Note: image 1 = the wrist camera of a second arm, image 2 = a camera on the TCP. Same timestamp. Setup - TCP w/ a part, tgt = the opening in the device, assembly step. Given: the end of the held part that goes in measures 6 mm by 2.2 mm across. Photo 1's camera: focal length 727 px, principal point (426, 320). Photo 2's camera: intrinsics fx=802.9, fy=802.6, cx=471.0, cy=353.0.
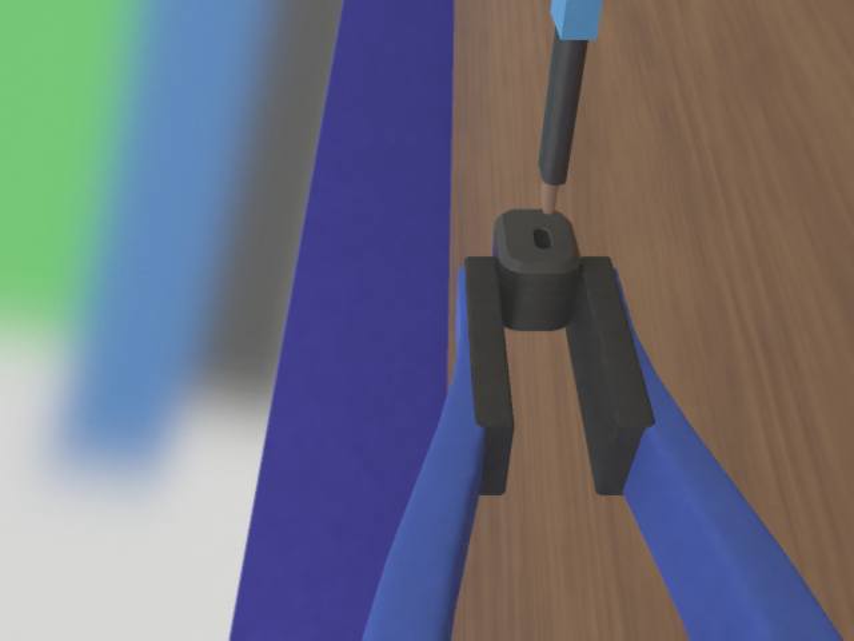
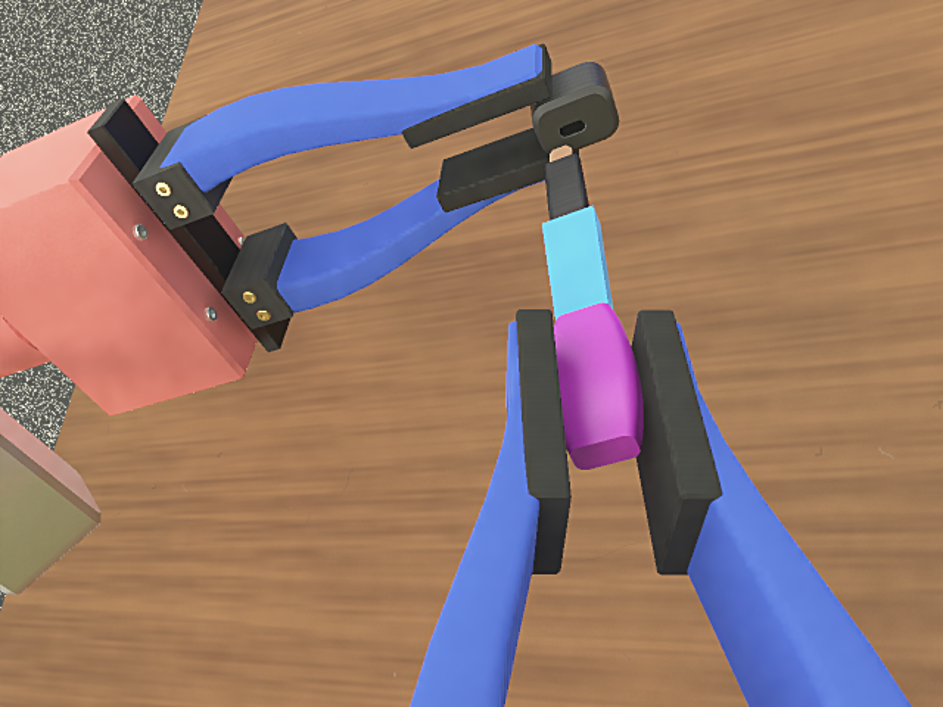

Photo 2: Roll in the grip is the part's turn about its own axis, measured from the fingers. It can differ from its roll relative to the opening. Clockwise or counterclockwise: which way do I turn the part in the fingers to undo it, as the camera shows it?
clockwise
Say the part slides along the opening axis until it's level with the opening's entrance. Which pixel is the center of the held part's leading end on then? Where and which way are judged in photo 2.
(557, 132)
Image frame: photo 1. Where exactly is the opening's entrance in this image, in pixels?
(542, 238)
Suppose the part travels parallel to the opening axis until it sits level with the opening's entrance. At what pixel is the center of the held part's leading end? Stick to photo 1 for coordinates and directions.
(541, 249)
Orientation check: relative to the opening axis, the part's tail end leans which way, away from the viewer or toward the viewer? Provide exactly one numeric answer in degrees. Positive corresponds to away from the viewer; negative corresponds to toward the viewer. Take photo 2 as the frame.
+1
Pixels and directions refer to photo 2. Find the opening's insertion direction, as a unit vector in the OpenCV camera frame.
[0.01, -0.68, 0.74]
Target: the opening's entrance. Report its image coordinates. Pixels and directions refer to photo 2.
(572, 129)
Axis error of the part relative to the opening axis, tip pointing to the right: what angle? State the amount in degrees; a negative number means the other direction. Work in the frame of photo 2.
0
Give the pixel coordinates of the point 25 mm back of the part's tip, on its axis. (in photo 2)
(568, 204)
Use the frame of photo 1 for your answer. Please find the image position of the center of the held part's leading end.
(547, 207)
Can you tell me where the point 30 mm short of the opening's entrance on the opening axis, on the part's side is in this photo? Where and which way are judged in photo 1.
(561, 90)
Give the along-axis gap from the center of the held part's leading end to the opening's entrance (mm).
9 mm
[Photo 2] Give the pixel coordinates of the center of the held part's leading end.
(560, 150)
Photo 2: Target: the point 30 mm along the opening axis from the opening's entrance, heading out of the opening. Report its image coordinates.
(583, 190)
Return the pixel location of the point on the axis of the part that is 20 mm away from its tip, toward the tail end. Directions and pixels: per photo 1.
(561, 103)
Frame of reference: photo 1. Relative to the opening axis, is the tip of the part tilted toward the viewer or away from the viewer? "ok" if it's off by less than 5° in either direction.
ok
